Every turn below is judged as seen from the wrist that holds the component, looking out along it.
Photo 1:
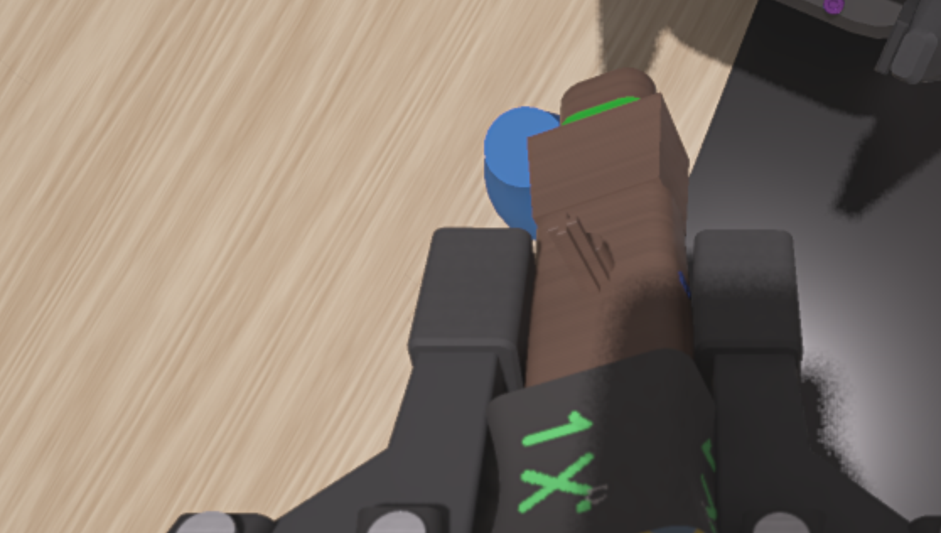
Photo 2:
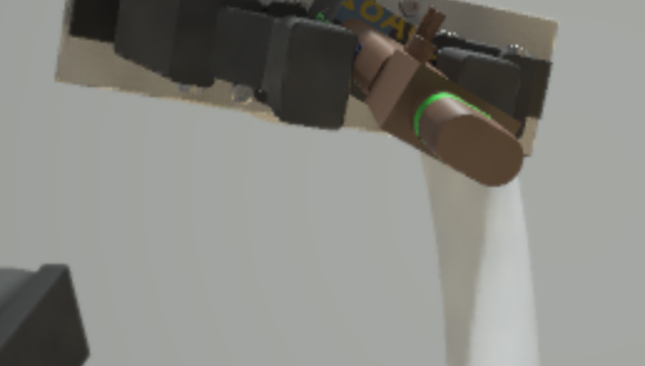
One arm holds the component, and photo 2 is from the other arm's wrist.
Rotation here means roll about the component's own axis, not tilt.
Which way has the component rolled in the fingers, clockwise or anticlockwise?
anticlockwise
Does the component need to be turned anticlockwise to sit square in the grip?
no
